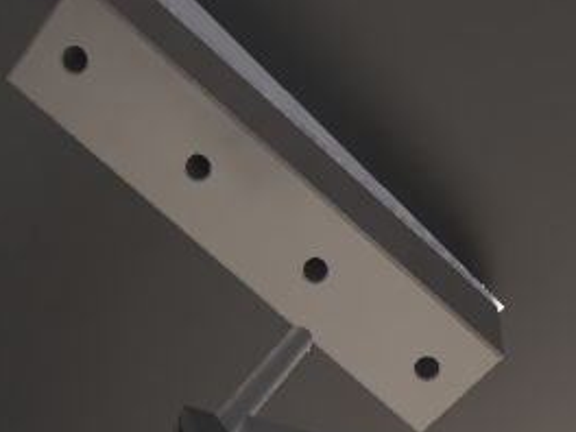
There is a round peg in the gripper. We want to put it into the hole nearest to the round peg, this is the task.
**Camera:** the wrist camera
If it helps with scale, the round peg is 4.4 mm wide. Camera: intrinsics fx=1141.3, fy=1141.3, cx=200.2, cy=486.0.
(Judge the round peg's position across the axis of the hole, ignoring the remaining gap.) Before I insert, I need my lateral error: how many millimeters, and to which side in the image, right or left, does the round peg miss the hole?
1.0 mm, right
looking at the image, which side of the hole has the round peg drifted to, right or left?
right
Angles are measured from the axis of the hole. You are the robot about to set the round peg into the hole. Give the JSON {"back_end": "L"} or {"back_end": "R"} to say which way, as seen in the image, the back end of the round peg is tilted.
{"back_end": "L"}
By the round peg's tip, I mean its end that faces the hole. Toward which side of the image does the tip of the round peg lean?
Right
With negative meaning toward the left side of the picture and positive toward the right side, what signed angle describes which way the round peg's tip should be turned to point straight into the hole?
-10°
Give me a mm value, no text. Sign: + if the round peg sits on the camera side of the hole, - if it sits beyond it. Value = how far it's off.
-1.0
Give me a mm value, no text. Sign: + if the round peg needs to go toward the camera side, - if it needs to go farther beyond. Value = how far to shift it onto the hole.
1.0
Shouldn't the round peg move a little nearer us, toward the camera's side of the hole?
Yes
